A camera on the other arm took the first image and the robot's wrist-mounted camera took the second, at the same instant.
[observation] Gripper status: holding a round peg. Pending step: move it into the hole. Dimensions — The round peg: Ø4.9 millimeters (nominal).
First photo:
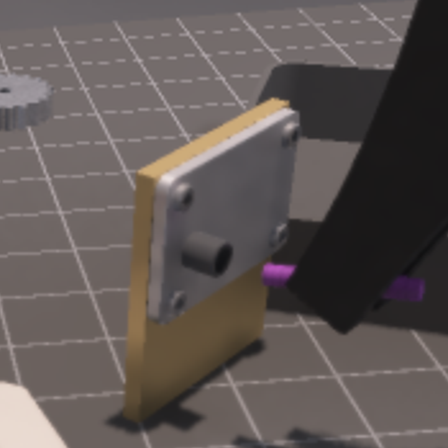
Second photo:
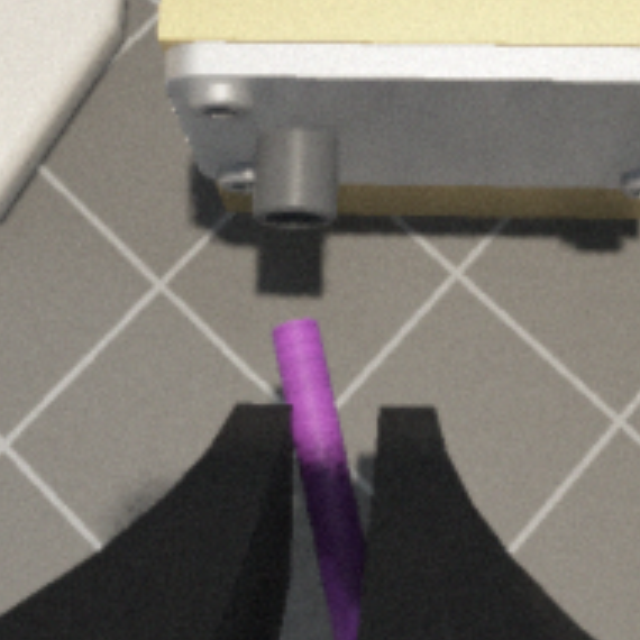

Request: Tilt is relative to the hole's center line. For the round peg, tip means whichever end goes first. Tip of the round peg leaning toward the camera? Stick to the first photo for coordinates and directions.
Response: Yes
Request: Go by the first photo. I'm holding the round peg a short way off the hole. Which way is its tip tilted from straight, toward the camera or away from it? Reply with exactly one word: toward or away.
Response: toward
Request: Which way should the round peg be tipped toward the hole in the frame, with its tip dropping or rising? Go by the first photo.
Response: rising
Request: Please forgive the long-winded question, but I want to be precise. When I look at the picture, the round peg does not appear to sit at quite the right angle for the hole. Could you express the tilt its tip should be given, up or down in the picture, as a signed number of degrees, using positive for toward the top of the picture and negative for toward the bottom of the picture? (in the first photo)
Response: +12.7°
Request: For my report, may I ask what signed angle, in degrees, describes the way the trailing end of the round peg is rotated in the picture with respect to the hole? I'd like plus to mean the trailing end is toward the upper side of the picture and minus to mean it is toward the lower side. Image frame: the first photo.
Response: +12.7°
